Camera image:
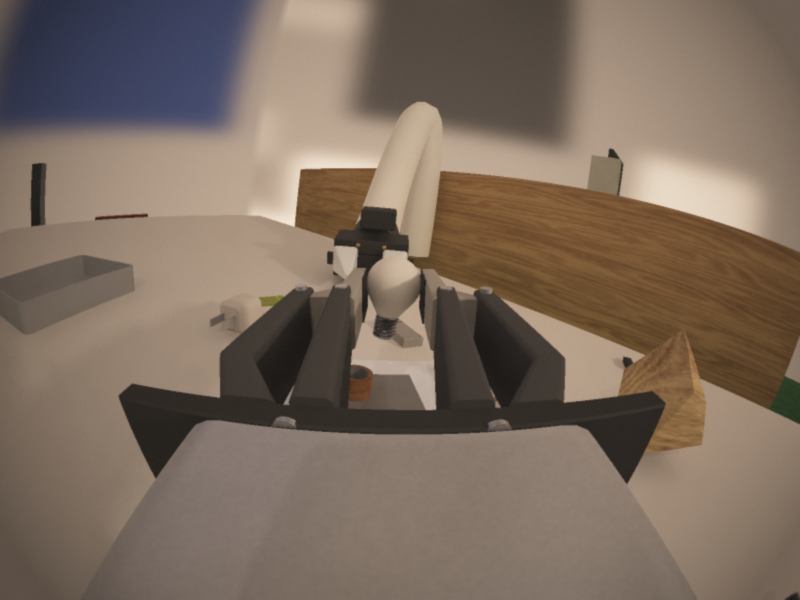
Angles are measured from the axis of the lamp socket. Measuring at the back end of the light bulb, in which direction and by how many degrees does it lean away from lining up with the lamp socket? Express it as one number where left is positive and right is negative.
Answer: -3°

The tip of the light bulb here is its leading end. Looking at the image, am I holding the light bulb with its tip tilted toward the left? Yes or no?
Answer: Yes

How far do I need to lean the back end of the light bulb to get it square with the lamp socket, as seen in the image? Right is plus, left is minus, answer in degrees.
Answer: -3°

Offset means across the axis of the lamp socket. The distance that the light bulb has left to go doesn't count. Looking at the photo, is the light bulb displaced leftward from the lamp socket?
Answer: No
